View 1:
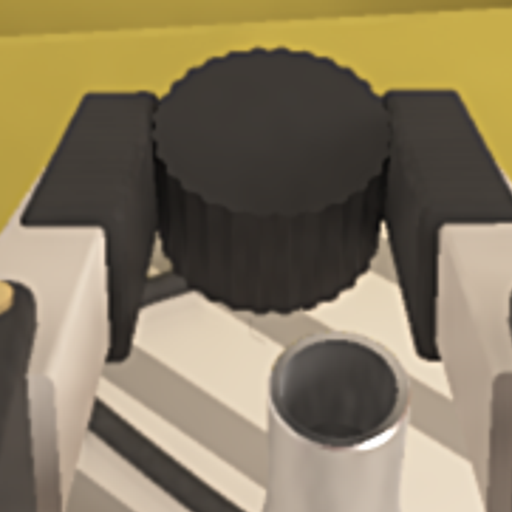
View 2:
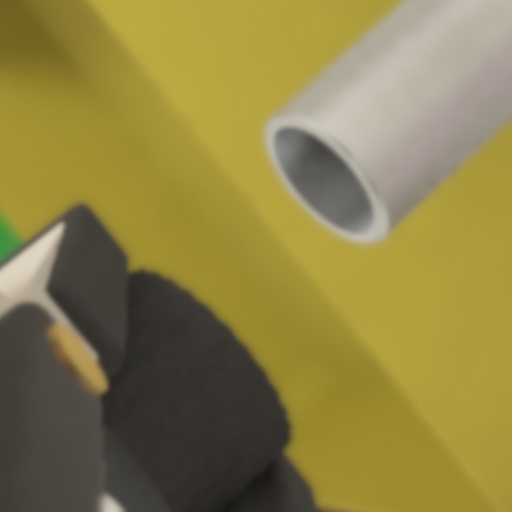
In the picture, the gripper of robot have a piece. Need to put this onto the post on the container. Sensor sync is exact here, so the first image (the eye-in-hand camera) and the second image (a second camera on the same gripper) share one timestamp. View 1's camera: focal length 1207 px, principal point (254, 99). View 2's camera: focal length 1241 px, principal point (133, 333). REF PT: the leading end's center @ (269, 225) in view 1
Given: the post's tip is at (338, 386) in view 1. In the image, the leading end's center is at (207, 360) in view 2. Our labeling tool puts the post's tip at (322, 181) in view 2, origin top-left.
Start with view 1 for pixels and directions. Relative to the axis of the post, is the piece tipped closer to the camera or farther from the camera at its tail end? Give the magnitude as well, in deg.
Closer, 2.4°
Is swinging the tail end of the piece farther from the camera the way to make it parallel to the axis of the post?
Yes
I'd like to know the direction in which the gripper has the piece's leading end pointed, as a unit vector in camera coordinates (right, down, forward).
[-0.01, 0.73, 0.69]
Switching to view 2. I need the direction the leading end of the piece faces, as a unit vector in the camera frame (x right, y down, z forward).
[0.73, -0.63, 0.28]
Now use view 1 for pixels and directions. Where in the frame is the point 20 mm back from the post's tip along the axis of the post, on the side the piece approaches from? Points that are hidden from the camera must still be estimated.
(345, 256)
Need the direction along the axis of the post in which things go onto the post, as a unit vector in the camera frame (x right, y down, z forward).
[0.01, 0.76, 0.65]
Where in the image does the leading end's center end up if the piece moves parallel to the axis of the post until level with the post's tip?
(270, 333)
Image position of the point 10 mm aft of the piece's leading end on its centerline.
(271, 154)
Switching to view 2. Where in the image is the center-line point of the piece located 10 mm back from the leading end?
(129, 429)
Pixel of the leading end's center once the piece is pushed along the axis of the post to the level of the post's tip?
(331, 245)
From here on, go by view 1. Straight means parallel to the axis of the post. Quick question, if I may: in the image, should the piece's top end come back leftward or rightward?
It should come back 1.7° leftward.
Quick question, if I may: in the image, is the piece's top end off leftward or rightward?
It is off 1.7° rightward.
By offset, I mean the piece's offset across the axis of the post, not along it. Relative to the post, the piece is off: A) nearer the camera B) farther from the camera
B
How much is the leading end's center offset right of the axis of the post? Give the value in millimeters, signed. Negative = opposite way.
-7.3
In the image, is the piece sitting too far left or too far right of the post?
Left
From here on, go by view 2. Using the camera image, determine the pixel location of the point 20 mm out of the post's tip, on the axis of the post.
(163, 325)
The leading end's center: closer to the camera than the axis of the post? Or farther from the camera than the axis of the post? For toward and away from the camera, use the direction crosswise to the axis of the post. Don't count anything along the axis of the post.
Farther
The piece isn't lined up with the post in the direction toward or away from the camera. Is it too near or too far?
Too far
